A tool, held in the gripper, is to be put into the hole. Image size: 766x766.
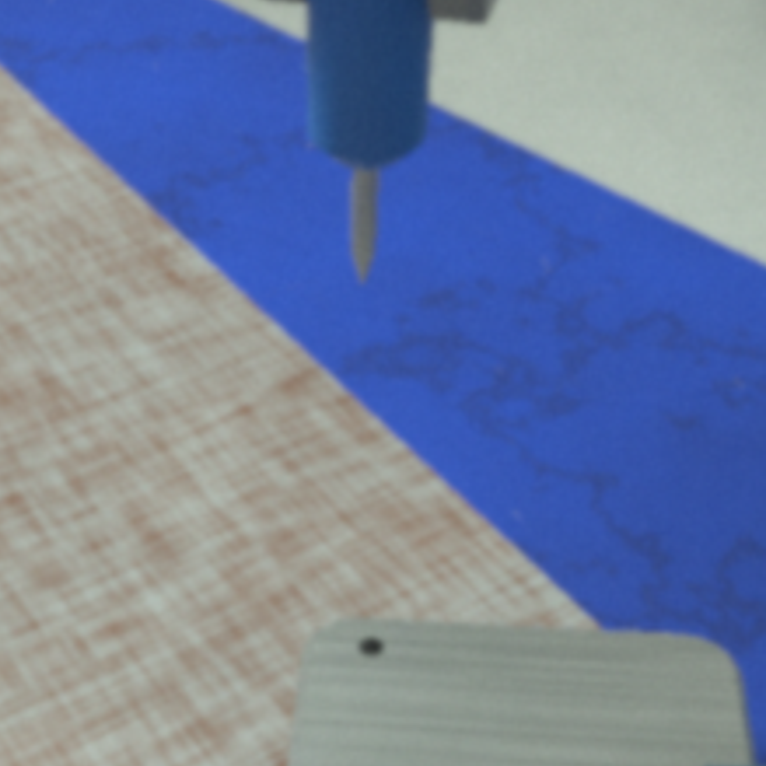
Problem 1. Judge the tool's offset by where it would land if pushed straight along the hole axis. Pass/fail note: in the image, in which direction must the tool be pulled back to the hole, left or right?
Right
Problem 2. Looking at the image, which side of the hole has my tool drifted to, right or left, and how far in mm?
Left, 2 mm
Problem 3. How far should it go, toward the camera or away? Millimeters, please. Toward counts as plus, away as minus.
-6 mm
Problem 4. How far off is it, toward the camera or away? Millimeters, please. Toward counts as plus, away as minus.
+6 mm
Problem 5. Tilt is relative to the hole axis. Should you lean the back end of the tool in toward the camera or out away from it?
away
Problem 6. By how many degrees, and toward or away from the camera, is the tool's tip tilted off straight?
5 degrees, away from the camera.
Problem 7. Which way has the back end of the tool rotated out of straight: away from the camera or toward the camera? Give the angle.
Toward the camera, 5°
